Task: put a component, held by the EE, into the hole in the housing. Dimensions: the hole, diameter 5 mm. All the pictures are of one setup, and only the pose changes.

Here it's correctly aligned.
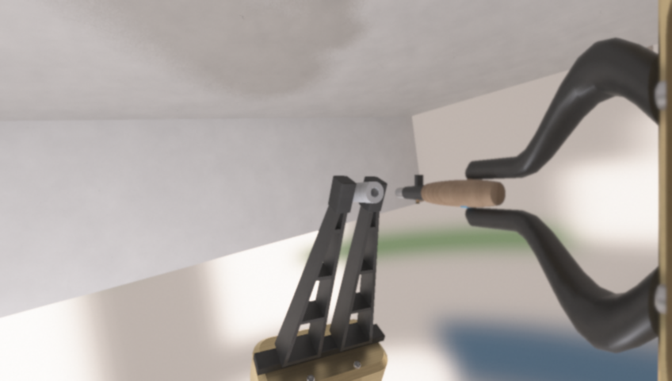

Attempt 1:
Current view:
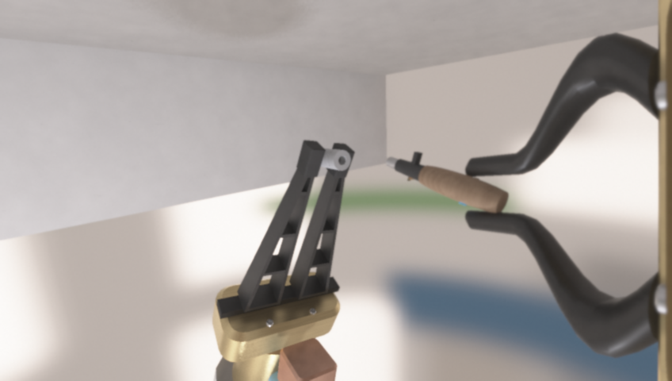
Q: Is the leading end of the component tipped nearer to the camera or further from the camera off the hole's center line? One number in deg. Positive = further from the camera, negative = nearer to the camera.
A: -7.6

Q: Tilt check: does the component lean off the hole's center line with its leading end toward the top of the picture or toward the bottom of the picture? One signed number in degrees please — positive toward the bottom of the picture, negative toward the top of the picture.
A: -9.7

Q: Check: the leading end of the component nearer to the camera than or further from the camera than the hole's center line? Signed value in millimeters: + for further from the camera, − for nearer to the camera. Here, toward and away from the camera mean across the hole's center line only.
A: -2

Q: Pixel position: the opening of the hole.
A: (342, 160)

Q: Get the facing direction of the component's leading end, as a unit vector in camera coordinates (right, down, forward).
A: [-0.62, -0.34, 0.71]

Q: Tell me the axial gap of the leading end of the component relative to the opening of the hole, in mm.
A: 38 mm

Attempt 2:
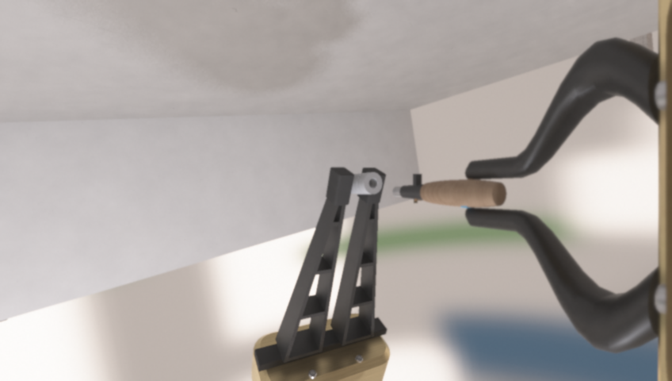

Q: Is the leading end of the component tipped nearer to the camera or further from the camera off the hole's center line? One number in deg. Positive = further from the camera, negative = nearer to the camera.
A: -2.6

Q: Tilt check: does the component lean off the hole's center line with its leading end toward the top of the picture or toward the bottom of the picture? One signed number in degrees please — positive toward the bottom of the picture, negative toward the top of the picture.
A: -0.8

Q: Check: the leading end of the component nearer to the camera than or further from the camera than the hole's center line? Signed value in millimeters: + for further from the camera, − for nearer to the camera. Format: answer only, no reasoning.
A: +1

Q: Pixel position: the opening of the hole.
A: (373, 183)

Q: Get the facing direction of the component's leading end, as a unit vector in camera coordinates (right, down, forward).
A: [-0.50, -0.01, 0.87]

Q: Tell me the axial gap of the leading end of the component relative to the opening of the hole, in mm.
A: 17 mm
